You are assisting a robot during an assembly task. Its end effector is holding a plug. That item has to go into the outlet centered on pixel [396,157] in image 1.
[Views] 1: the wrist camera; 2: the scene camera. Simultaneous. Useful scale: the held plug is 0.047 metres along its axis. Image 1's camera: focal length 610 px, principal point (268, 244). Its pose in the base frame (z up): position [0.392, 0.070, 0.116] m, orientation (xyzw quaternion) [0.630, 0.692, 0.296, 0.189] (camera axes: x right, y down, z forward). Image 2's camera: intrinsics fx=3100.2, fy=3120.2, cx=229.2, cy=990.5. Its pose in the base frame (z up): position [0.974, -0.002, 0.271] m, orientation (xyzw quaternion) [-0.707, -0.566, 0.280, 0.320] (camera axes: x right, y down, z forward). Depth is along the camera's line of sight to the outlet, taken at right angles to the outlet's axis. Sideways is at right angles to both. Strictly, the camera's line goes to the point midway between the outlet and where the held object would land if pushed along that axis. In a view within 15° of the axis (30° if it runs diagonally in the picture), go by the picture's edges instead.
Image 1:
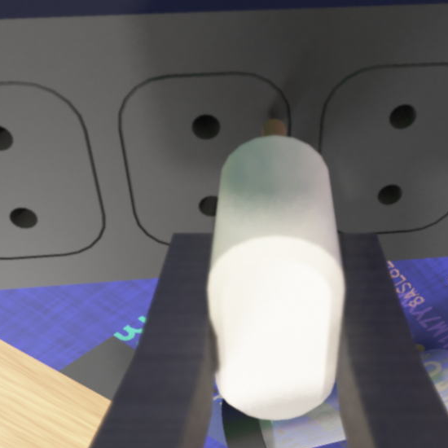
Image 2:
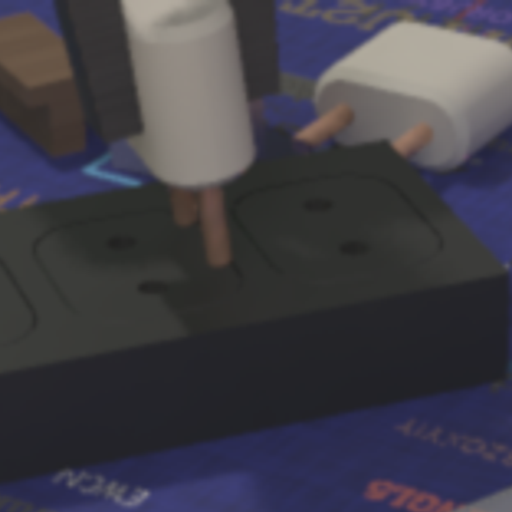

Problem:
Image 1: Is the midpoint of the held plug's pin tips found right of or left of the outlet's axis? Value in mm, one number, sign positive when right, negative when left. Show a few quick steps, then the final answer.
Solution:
Tip at (273, 170), outlet at (396, 157)
Gap along the axis ≈ 2.0 mm
Pushed straight in, it lands at (272, 164)
Its miss has a component of 118.7 px left
Scale that way ≈ 4.91 px/mm
Offset = 118.7 / 4.91 = 24.2 mm
Answer: -24.2

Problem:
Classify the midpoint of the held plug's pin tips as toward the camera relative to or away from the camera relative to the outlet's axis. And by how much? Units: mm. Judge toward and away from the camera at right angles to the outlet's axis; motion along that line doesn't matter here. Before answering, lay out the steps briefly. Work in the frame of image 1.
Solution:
Image 1: tip at (273, 170), outlet at (396, 157)
Image 2: tip at (203, 241), outlet at (335, 226)
Let g be the gap along the axis, d the offset away from image 1's camera, and s the offset to the right in image 1
s ≈ -24.2 mm
In image 1 it looks -8.9 mm out along the axis: 0.6 g + 0.79 d + 0.12 s = -8.9
In image 2 it looks -2.2 mm out along the axis: 0.9 g - 0.33 d + 0.29 s = -2.2
Solving: g = 2.0 mm, d = -9.1 mm
Answer: 9.1 mm toward

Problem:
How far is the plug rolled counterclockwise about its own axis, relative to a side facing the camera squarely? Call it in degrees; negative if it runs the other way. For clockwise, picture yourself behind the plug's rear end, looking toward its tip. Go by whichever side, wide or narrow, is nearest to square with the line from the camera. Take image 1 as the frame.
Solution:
-1

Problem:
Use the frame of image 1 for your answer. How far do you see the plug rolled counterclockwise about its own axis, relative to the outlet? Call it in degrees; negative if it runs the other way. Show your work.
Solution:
Across its tip, its midline runs from (263, 170) to (284, 170)
Matched to the outlet, that would run from (263, 170) to (284, 170)
So it's rolled about 0°
Answer: 0

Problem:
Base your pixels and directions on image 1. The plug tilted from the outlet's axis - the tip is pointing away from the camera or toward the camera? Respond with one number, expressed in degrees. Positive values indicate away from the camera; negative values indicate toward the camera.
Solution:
+4

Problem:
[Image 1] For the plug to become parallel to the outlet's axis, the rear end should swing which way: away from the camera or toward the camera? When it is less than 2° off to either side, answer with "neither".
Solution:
Away

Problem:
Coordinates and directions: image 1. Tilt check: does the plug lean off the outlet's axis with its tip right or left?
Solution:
Right

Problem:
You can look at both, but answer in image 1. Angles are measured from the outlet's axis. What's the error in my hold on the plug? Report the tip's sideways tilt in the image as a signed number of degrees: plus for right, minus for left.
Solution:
5°

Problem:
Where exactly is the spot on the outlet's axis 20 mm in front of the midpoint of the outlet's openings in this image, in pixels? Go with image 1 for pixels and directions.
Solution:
(425, 216)

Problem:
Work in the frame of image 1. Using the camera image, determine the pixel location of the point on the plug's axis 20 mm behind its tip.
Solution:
(274, 230)

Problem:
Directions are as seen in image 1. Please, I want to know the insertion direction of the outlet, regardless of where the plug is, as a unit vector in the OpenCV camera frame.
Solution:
[-0.11, -0.65, 0.75]

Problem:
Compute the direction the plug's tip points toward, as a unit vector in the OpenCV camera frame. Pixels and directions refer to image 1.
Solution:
[0.00, -0.63, 0.78]

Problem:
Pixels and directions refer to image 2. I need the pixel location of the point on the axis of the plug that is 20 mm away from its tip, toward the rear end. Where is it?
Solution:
(186, 139)

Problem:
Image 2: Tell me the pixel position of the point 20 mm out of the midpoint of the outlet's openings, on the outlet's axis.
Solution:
(334, 123)

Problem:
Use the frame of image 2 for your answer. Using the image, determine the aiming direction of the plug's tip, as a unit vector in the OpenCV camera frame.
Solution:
[0.15, 0.76, 0.64]

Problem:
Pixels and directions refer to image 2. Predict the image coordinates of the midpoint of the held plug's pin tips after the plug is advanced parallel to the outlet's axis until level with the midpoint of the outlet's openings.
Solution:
(203, 251)

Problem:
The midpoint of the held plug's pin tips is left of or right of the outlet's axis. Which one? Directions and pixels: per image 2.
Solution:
Left

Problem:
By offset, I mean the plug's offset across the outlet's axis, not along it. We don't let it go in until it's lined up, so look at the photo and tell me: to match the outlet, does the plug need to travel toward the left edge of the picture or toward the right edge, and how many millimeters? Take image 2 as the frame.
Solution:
Toward the right edge, 24.4 mm
